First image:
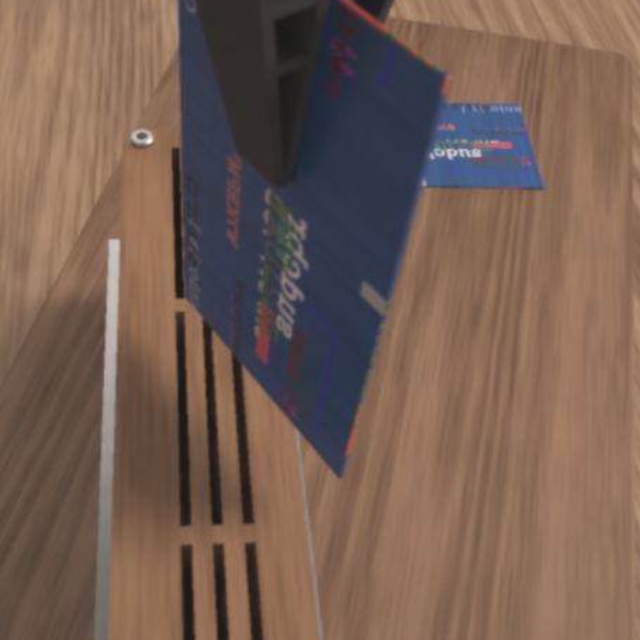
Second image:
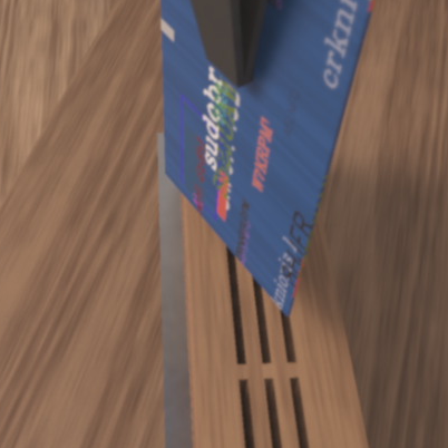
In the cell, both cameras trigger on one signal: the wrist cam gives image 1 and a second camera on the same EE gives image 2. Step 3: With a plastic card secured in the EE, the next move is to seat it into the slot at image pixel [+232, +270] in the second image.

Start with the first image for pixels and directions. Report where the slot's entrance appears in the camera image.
(240, 407)
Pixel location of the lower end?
(258, 381)
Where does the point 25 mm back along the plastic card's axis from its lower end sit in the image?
(265, 299)
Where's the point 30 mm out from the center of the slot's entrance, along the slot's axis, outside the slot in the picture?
(245, 317)
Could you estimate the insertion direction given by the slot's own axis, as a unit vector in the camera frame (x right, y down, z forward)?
[0.00, 0.58, 0.82]
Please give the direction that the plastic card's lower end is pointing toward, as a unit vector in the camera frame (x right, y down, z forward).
[0.00, 0.58, 0.82]
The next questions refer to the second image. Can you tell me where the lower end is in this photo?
(222, 239)
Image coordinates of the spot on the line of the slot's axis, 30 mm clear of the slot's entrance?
(240, 200)
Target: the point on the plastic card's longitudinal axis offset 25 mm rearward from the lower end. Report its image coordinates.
(228, 174)
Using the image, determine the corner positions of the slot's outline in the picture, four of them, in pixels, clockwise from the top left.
(221, 192), (228, 192), (246, 363), (237, 364)
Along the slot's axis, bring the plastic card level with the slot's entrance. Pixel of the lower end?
(220, 265)
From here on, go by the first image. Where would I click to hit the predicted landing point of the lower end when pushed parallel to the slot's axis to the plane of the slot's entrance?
(255, 414)
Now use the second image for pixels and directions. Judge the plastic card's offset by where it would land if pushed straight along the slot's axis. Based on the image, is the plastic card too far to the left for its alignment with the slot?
Yes
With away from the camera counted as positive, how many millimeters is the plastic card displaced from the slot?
1 mm
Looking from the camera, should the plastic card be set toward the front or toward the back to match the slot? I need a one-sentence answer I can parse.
It should be set toward the front.
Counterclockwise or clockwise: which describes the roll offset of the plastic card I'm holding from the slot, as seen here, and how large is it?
Counterclockwise, 31°.
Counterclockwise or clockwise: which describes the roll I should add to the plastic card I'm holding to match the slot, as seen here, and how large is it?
Clockwise, 31°.
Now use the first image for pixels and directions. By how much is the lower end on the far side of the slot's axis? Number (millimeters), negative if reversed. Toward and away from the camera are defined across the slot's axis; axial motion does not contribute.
-1
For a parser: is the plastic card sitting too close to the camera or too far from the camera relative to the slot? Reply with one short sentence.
It is too close to the camera.
